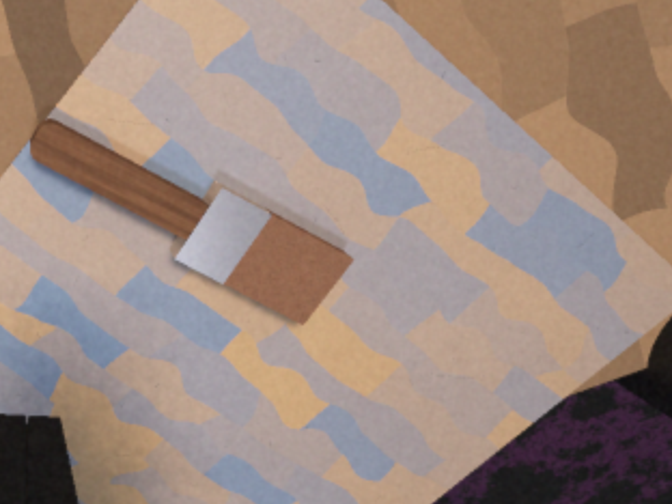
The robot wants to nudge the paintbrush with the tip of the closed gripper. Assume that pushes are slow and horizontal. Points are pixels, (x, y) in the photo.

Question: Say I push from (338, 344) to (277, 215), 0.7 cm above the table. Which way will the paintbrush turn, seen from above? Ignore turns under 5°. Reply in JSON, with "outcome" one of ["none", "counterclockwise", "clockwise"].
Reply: {"outcome": "counterclockwise"}

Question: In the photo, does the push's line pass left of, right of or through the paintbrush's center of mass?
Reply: Right of it

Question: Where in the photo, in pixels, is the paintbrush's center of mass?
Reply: (203, 224)

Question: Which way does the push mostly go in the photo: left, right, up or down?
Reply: up
